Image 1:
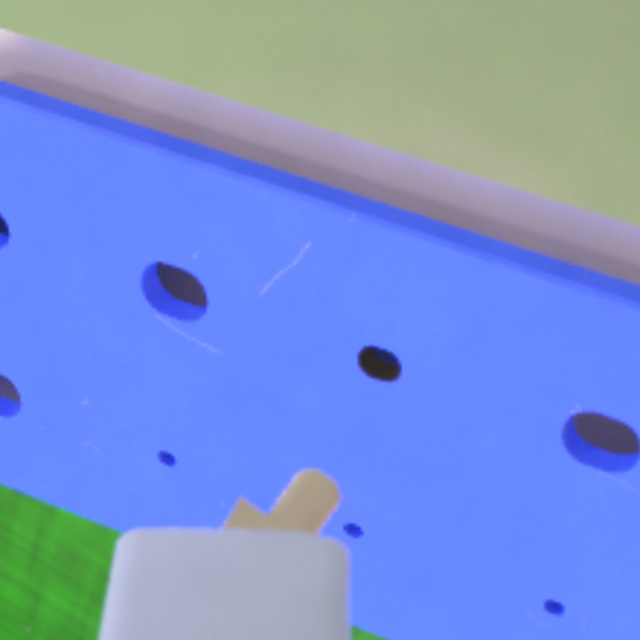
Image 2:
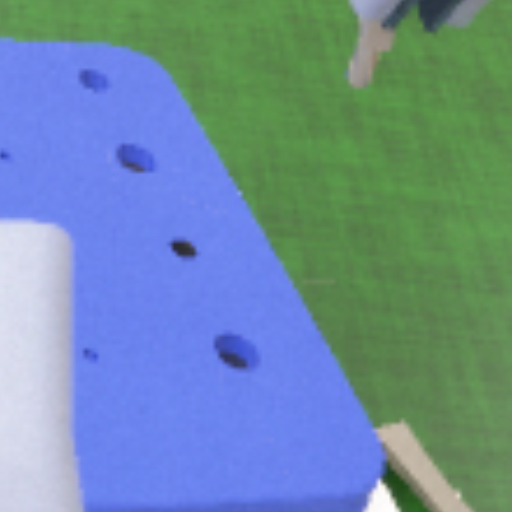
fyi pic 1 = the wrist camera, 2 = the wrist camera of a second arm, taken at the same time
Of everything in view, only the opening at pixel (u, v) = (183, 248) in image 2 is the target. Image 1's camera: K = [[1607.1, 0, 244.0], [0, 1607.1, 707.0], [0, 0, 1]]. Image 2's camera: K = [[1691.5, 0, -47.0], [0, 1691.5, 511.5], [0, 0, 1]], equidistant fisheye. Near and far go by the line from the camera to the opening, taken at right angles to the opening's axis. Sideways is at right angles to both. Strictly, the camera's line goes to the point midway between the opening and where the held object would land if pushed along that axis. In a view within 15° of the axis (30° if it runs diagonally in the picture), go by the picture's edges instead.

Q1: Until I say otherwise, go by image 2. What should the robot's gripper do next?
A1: Roll the held part 21 degrees counterclockwise, as seen from its tail end. Move the held part 15 mm left and 1 mm to the far side. Then push it straight in.

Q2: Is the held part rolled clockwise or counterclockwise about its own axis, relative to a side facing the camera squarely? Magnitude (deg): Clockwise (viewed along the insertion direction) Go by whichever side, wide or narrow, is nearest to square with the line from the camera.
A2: Unclear from this view: probably between 12 degrees clockwise and 58 degrees counterclockwise. I'd look again from closer, or from another side.
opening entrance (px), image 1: (379,364)
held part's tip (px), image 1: (321,485)
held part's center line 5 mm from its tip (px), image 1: (292,524)
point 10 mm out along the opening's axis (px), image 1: (333,419)
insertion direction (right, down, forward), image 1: [0.46, -0.62, 0.63]
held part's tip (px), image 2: (356,81)
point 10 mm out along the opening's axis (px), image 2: (201,189)
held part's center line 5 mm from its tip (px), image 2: (368,48)
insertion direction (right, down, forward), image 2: [-0.16, 0.70, 0.70]
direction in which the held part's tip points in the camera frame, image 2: [-0.15, 0.67, 0.72]
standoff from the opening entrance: 33 mm
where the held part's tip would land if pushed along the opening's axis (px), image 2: (284,287)
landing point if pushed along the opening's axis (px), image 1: (488,277)

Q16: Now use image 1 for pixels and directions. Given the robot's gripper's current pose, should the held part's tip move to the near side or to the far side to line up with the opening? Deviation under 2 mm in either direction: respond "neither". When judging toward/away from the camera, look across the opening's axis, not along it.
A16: far side

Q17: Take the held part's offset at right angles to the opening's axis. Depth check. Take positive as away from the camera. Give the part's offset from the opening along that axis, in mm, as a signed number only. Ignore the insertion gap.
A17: -14
